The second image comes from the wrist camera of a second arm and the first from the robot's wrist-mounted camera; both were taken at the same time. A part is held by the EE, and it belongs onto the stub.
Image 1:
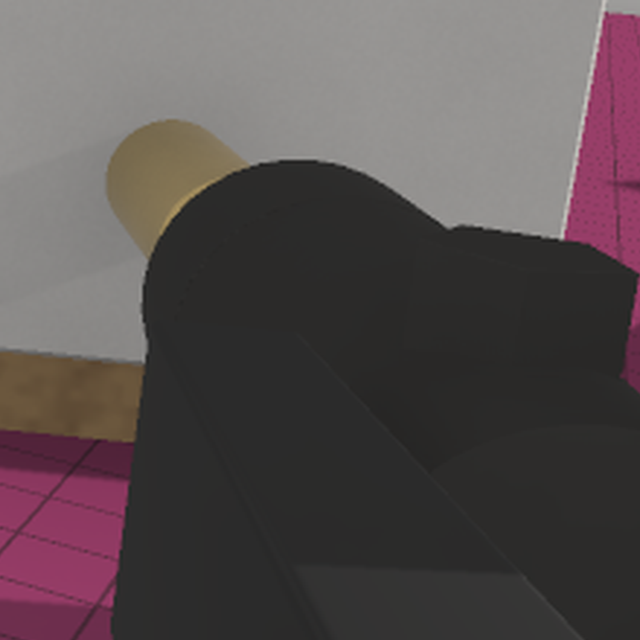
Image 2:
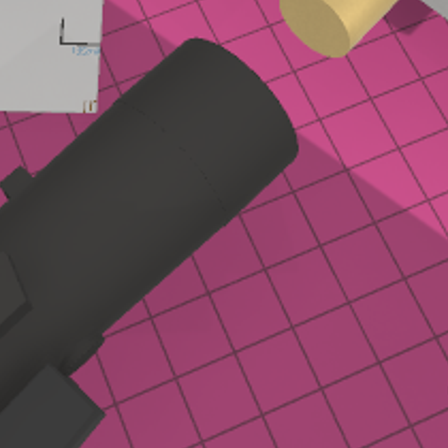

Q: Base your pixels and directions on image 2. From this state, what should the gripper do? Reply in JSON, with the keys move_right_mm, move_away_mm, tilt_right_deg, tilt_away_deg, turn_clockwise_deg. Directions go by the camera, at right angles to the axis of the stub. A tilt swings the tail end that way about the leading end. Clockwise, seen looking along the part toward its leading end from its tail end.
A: {"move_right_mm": -0.3, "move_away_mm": 0.5, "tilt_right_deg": 3, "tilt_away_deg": 0, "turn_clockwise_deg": 0}
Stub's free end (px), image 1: (234, 250)
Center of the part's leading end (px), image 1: (292, 302)
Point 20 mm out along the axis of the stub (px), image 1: (285, 305)
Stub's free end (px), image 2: (313, 23)
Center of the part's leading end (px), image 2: (238, 101)
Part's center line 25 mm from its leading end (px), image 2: (131, 198)
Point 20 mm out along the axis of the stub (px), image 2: (238, 98)
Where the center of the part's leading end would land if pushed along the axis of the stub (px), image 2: (315, 23)
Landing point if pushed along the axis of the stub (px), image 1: (238, 246)
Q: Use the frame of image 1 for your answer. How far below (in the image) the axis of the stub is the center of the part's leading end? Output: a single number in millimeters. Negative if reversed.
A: 0
